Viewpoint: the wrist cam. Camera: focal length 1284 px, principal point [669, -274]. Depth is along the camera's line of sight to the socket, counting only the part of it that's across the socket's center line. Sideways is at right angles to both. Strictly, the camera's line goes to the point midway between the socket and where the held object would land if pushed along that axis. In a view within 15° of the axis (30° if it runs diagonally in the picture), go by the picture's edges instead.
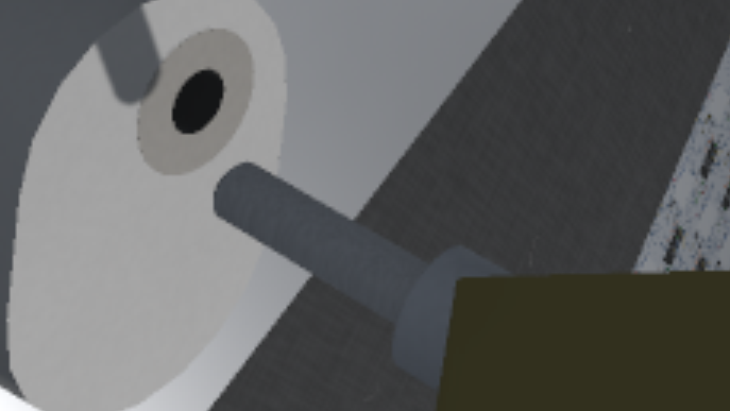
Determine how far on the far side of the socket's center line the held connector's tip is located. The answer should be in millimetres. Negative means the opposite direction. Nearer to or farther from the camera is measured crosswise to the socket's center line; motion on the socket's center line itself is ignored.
-0.5
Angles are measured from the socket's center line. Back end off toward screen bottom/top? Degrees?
Toward screen bottom, 5°
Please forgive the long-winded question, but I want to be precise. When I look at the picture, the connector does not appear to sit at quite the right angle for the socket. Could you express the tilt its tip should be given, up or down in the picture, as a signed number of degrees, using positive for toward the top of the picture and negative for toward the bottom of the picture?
-5°
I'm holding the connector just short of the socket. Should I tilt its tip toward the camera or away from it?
Away from the camera.
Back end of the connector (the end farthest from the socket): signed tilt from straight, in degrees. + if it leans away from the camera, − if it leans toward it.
5°
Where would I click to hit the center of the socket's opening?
[198, 101]
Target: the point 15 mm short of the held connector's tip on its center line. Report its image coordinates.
[396, 284]
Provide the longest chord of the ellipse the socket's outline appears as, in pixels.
71 px
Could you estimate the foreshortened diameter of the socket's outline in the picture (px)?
44 px
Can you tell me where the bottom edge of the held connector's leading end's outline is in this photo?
[218, 205]
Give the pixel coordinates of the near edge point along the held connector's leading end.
[218, 182]
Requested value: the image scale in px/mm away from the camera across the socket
9.3
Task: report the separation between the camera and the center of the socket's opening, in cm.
10.4 cm
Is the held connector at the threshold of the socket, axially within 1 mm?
no
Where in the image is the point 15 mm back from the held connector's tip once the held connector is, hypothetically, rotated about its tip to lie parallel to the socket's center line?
[398, 259]
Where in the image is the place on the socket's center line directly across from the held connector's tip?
[263, 127]
